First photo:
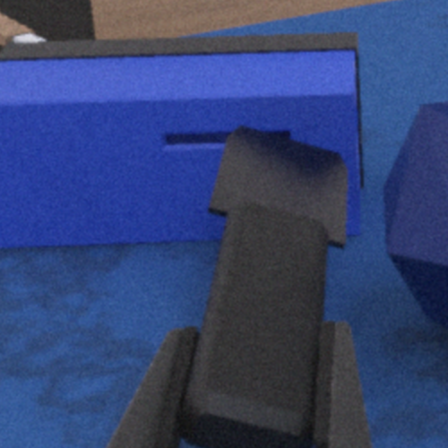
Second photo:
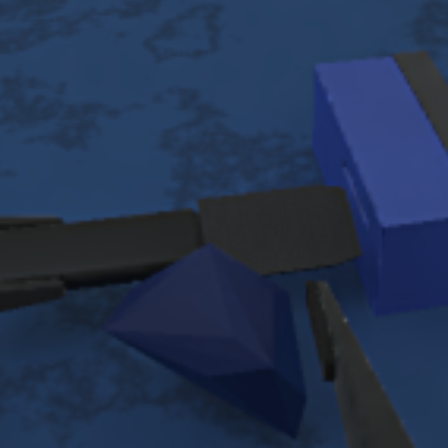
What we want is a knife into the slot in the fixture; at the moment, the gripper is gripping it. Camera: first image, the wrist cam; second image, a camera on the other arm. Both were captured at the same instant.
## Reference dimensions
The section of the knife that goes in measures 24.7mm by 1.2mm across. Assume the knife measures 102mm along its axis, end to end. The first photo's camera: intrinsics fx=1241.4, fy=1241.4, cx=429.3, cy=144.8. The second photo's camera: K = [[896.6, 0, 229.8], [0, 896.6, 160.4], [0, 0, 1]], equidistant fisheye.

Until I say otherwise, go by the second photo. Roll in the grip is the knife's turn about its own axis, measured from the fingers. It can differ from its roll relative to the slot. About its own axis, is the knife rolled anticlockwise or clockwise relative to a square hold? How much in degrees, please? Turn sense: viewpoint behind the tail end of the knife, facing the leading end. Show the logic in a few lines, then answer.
Across its leading end, its midline runs from [345, 188] to [362, 254]
Square in the fingers, that would run from [344, 197] to [363, 246]
So it's rolled about 19° clockwise
Final answer: clockwise, 19 degrees
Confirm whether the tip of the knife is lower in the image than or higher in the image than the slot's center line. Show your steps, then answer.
Leading end at [353, 220], slot at [354, 191]
Gap along the axis ≈ 3.7 mm
Pushed straight in, it lands at [366, 219]
Its miss has a component of 29.2 px toward the bottom of the picture
Scale that way ≈ 3.65 px/mm
Offset = 29.2 / 3.65 = 8.0 mm
Final answer: lower
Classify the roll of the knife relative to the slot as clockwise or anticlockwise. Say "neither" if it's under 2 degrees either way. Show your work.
Across its leading end, its midline runs from [345, 188] to [362, 254]
Matched to the slot, that would run from [344, 197] to [363, 246]
So it's rolled about 19° clockwise
Final answer: clockwise
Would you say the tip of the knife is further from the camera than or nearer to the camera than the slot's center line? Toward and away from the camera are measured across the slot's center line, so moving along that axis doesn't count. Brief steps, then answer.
The second photo: leading end at [353, 220], slot at [354, 191]
The first photo: leading end at [289, 140], slot at [227, 139]
Let g be the gap along the axis, d the offset away from the second photo's camera, and s the offset downward in the second photo
s ≈ 8.0 mm
In the second photo it looks 1.2 mm out along the axis: 0.97 g + 0.23 d = 1.2
In the first photo it looks -3.0 mm out along the axis: 0.39 g + 0.79 d + 0.47 s = -3.0
Solving: g = 3.7 mm, d = -10.4 mm
Final answer: nearer
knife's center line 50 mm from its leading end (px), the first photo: [273, 253]
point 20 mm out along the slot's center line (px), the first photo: [217, 178]
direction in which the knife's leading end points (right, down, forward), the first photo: [-0.05, -0.38, 0.92]
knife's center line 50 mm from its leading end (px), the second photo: [167, 244]
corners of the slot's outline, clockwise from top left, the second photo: [343, 160], [366, 218], [366, 224], [343, 166]
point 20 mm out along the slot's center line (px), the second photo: [284, 200]
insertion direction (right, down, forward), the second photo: [0.99, -0.12, 0.09]
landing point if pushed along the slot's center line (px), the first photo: [290, 133]
